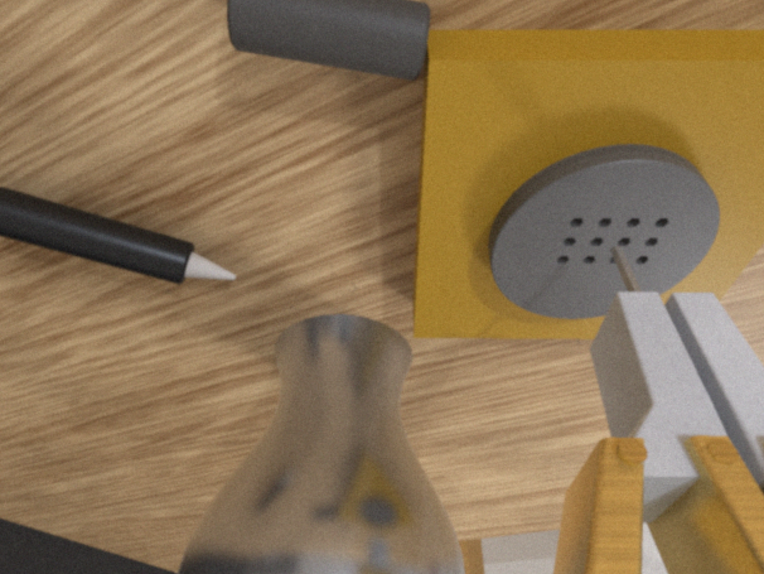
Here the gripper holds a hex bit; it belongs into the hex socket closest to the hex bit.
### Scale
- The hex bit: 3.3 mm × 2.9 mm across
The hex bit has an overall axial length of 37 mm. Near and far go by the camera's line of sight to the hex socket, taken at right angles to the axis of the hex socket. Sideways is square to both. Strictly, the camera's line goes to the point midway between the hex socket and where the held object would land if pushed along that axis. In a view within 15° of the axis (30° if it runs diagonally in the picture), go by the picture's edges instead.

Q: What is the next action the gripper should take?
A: It's lined up and straight, so slide it straight in.

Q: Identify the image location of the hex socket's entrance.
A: [604, 222]

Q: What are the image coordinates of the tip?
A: [615, 249]

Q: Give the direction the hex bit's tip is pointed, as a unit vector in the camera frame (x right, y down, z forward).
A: [0.01, -0.73, 0.68]

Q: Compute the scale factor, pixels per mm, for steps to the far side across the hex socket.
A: 2.4

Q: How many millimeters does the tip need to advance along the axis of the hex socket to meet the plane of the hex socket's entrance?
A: 11 mm

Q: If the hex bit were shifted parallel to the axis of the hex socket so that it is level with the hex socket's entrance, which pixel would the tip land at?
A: [604, 222]

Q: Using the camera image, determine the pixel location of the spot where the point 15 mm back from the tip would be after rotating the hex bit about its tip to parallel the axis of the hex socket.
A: [632, 289]

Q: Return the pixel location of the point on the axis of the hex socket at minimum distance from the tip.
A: [616, 249]
